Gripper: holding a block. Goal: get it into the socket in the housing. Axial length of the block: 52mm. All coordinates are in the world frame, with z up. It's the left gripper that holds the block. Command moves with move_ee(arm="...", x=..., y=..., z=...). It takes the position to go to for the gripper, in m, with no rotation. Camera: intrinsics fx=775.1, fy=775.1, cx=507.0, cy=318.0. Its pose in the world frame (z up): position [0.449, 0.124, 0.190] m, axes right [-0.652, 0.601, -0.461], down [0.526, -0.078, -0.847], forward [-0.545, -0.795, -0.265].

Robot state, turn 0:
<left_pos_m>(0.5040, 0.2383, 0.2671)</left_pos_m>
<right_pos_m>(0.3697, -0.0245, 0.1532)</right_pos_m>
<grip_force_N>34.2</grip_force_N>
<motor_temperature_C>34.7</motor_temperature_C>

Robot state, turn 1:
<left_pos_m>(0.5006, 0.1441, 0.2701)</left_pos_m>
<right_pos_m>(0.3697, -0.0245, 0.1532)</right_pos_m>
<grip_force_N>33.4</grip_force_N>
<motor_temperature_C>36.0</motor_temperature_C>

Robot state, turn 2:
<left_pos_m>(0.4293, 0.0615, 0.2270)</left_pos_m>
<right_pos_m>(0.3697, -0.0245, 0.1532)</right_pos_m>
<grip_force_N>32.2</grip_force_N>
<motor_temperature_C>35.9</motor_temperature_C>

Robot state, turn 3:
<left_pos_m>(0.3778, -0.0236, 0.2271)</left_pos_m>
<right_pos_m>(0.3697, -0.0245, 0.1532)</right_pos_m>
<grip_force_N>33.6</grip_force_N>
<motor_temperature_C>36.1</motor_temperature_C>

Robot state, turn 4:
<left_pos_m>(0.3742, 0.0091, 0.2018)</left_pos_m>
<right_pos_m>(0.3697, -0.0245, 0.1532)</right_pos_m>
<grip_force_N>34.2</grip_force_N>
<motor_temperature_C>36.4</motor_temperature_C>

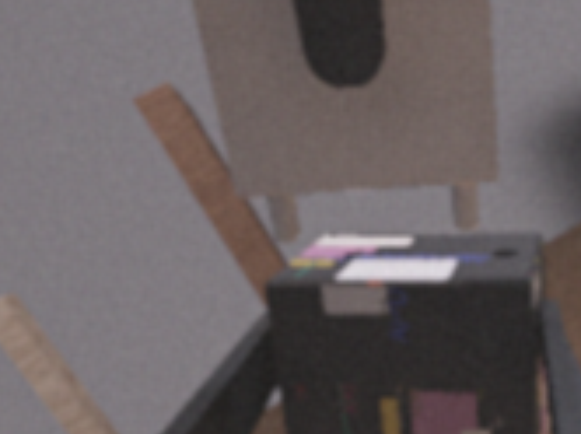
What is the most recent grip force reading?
34.2 N

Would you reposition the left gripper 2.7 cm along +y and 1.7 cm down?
move_ee(arm="left", x=0.3742, y=0.0361, z=0.1848)
